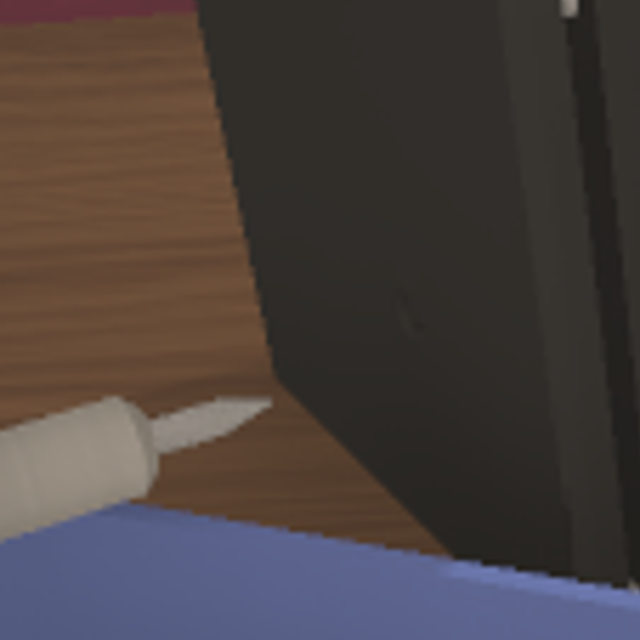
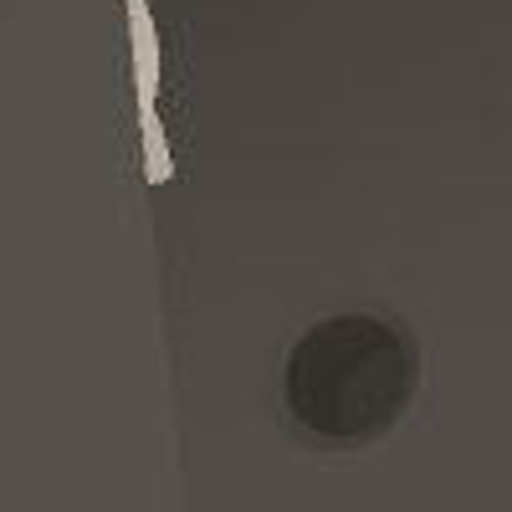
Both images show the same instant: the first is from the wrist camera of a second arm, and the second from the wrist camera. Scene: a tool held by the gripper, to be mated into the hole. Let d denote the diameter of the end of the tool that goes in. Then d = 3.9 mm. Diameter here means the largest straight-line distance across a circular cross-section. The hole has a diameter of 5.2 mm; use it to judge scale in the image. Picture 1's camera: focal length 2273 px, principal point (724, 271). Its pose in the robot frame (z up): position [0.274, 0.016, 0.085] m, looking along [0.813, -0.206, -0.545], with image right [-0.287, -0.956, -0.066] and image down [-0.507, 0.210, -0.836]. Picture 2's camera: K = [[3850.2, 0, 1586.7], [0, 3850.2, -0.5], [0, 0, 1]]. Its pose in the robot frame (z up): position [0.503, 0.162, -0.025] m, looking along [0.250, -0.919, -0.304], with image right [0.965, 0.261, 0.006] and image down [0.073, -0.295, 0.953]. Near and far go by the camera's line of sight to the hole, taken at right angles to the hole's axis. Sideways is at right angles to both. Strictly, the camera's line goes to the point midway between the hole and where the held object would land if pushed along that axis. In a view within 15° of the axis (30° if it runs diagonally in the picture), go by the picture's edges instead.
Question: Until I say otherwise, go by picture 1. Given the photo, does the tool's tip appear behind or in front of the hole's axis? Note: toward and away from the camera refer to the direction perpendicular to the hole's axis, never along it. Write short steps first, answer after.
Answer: Picture 1: tip at (271, 401), hole at (407, 314)
Picture 2: tip at (165, 171), hole at (339, 371)
Let g be the gap along the axis, d the offset away from picture 1's camera, and s the offset downward in picture 1
s ≈ 3.0 mm
In picture 1 it looks 17.7 mm out along the axis: 0.94 g + 0.34 d = 17.7
In picture 2 it looks -3.2 mm across the axis (down is positive): -0.9 d - 0.43 s = -3.2
Solving: g = 18.1 mm, d = 2.1 mm
Final answer: behind
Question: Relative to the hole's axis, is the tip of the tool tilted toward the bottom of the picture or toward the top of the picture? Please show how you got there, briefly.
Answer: Tip at (271, 401)
20 mm back along its center line: (98, 455)
If it were straight, that would be at (105, 473)
The difference has a component of 19.0 px toward the top of the picture
At about 9.23 px/mm, that's 19.0 / 9.23 = 2.1 mm
Its tail end leans asin(2.1 / 20) = 6° that way, so its tip points toward the bottom of the picture
Final answer: down
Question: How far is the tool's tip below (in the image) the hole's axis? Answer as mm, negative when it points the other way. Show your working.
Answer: Tip at (271, 401), hole at (407, 314)
Gap along the axis ≈ 18.0 mm
Pushed straight in, it lands at (411, 340)
Its miss has a component of 26.0 px toward the bottom of the picture
Scale that way ≈ 8.66 px/mm
Offset = 26.0 / 8.66 = 3.0 mm
Final answer: 3.0
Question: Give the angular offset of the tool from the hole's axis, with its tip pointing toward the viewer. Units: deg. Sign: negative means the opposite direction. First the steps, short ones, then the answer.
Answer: If it were straight, the tool would be seen about 74° from end-on
It's seen about 75° from end-on
Its tail end leans 75 - 74 = 1° away from the viewer, so its tip points toward the viewer
Final answer: 1
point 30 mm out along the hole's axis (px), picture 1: (166, 416)
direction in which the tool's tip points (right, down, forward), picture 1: [0.85, -0.27, 0.45]
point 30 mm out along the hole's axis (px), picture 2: (6, 184)
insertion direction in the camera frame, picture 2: [0.07, 0.30, 0.95]
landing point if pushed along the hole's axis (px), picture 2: (346, 284)
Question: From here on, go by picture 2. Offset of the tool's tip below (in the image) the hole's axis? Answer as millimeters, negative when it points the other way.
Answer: -3.2
